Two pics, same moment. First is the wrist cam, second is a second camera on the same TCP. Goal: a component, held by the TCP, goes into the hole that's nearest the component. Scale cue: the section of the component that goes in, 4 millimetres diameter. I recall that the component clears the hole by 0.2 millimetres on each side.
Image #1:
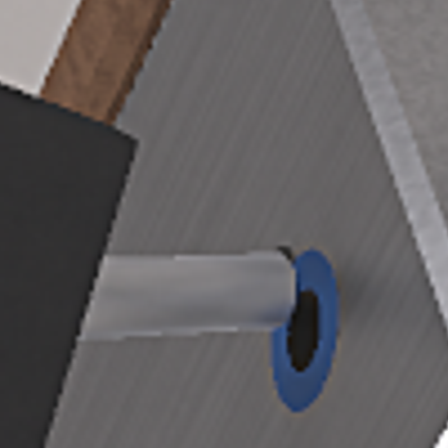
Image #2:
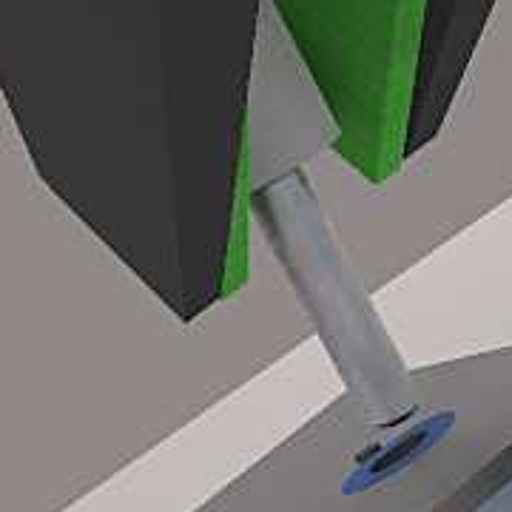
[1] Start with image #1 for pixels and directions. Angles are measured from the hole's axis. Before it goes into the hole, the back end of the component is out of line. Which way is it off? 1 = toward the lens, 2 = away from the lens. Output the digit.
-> 1

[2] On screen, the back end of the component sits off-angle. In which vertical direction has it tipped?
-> Down

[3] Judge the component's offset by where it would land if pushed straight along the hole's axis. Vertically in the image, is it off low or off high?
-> High

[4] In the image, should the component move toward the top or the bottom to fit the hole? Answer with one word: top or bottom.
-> bottom
